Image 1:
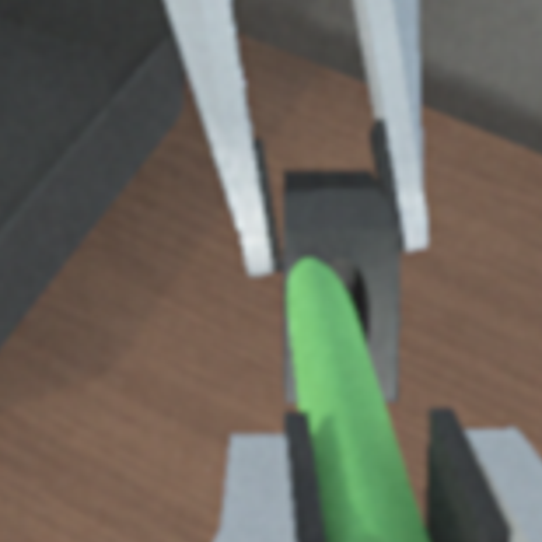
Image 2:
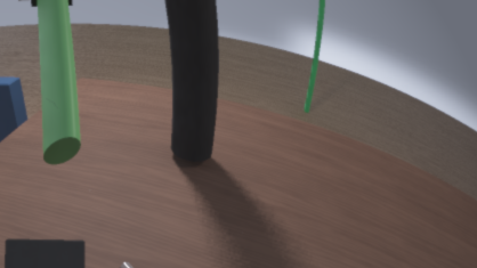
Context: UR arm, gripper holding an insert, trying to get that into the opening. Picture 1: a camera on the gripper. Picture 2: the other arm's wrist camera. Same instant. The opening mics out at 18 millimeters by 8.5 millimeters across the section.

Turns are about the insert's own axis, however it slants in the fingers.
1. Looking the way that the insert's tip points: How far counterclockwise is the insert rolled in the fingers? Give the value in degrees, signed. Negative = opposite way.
17
